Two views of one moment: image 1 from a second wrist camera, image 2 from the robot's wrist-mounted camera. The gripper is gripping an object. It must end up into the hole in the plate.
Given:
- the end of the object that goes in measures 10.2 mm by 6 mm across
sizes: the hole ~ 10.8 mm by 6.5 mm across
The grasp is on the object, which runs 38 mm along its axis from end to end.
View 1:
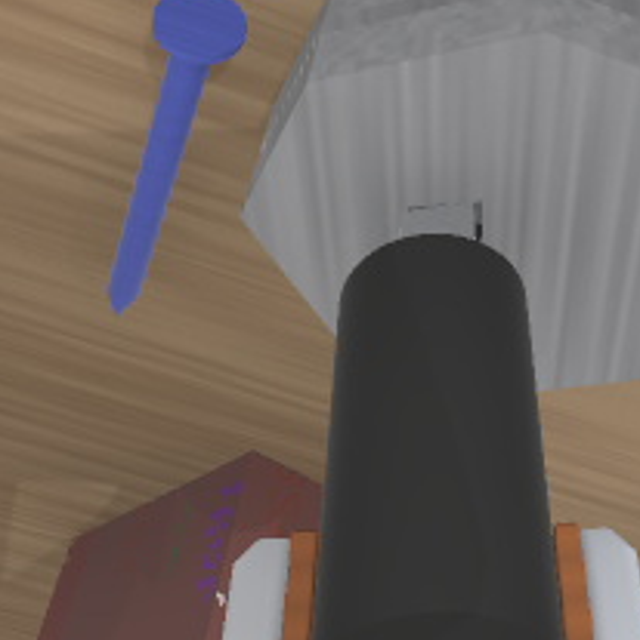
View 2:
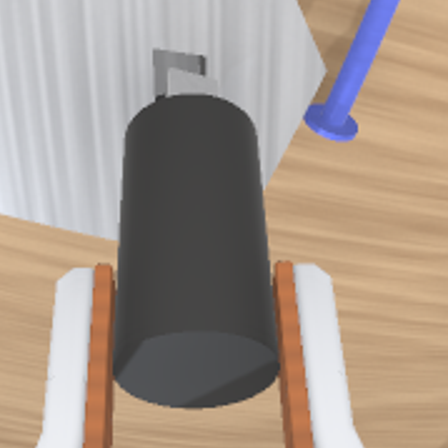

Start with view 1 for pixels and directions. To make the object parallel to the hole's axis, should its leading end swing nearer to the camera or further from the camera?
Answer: nearer
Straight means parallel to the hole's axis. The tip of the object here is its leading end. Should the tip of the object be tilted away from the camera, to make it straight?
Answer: No
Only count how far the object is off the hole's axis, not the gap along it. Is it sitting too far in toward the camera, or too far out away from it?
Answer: Too far in toward the camera
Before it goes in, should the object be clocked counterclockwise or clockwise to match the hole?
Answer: counterclockwise
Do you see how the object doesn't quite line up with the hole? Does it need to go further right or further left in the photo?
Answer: It needs to go further right.
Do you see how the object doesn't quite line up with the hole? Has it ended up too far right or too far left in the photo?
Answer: It's ended up too far left.
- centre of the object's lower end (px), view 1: [432, 242]
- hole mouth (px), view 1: [445, 236]
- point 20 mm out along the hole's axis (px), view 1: [416, 455]
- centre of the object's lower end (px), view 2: [190, 97]
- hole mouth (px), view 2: [180, 83]
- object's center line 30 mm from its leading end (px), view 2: [194, 306]
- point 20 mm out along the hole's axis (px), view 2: [205, 184]
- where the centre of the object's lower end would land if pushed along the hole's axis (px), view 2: [188, 90]
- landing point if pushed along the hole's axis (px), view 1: [434, 227]
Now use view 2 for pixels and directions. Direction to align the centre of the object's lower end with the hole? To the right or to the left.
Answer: left
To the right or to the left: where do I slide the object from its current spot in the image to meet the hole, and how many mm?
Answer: To the left, 0.8 mm
